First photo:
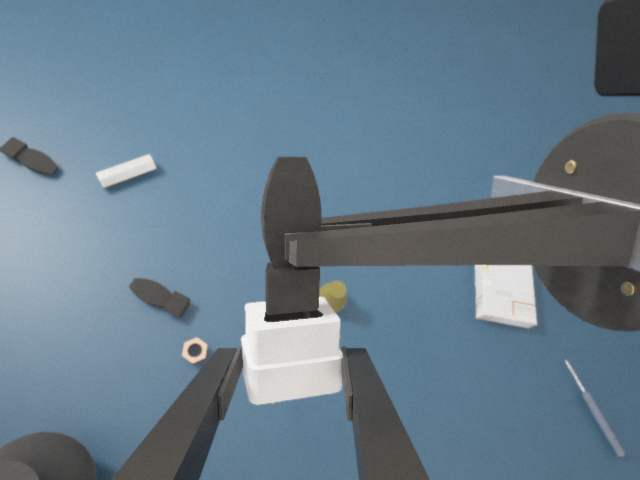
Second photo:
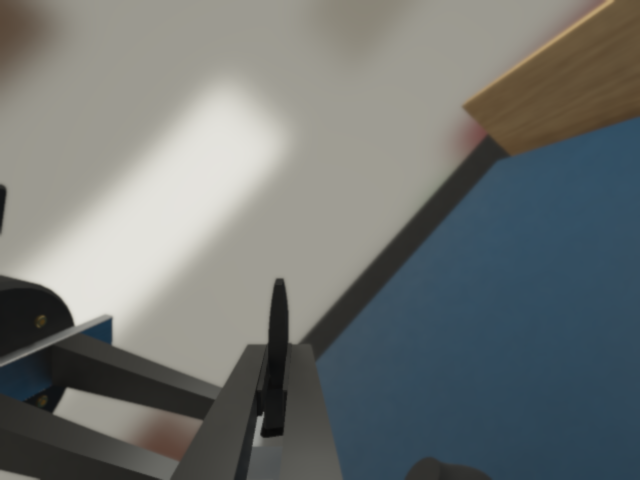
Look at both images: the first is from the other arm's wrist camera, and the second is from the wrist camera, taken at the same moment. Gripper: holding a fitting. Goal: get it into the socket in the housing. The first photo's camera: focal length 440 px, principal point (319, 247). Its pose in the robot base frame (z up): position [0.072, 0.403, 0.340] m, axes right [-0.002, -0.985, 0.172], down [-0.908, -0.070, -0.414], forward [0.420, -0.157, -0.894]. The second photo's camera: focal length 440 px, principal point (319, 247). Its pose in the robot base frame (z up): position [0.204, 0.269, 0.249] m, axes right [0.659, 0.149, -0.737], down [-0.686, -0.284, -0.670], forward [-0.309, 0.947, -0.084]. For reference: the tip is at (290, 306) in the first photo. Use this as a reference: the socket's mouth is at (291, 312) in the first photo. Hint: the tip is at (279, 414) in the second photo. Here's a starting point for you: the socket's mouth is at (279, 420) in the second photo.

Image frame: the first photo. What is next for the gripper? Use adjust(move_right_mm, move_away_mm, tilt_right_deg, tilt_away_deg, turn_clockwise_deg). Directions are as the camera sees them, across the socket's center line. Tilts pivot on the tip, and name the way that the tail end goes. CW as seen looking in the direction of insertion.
adjust(0.4, 0.1, 0, 0, 0)
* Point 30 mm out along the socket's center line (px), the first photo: (292, 218)
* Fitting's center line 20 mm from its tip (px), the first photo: (290, 245)
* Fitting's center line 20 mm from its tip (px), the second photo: (279, 358)
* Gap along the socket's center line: 0.0019 m
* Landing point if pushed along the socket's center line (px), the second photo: (279, 419)
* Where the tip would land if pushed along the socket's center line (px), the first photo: (290, 312)
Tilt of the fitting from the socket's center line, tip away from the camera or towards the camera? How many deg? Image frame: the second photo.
0 degrees
